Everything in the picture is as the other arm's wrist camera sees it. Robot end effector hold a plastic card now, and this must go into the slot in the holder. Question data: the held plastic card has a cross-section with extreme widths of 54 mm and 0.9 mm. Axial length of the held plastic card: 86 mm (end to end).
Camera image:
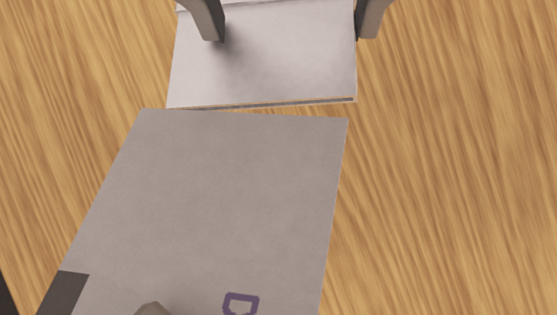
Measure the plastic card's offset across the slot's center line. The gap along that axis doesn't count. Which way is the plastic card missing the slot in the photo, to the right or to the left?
It's missing it to the left.
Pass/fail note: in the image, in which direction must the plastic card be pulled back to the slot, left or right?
Right
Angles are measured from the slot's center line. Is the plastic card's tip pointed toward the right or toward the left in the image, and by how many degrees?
Toward the right, 11°
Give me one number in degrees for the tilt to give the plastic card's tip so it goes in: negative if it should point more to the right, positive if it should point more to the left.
+11°
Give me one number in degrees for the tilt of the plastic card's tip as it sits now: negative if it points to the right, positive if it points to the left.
-11°
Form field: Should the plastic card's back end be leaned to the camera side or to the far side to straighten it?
The back end should be leaned 13° to the far side.
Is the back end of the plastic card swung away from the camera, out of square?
No
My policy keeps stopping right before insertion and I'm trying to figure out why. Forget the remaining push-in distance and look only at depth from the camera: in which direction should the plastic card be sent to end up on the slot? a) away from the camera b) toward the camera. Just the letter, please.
a
